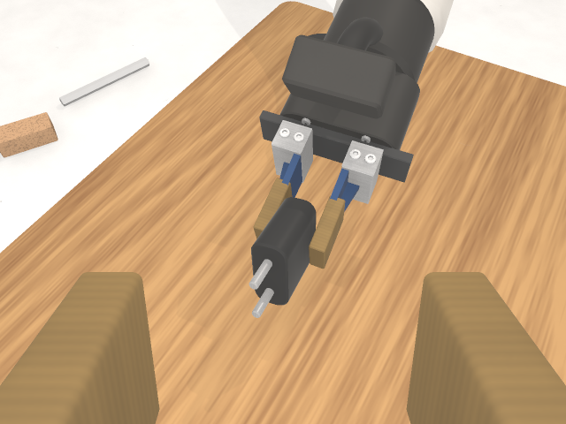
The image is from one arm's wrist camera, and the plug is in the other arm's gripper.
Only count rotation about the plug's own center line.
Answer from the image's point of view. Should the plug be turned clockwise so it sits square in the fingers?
yes
